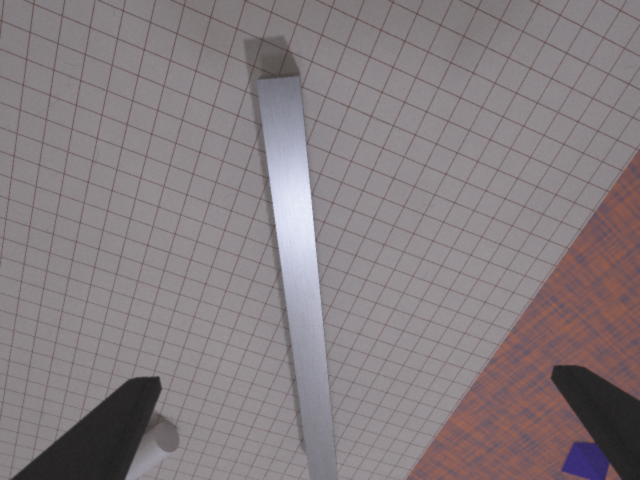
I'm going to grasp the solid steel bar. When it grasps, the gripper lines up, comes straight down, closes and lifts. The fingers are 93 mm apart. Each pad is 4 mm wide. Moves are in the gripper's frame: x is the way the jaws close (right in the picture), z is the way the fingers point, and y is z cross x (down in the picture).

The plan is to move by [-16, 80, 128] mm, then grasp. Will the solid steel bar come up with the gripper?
Yes

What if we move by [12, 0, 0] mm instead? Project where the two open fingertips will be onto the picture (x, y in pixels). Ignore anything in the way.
[213, 380] and [601, 369]

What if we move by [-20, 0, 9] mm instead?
[94, 359] and [459, 349]

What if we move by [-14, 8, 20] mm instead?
[138, 353] and [463, 344]

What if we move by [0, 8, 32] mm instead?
[196, 327] and [494, 319]

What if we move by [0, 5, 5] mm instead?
[170, 384] and [537, 374]

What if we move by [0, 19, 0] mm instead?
[174, 440] and [535, 429]

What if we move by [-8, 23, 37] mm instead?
[181, 358] and [459, 350]
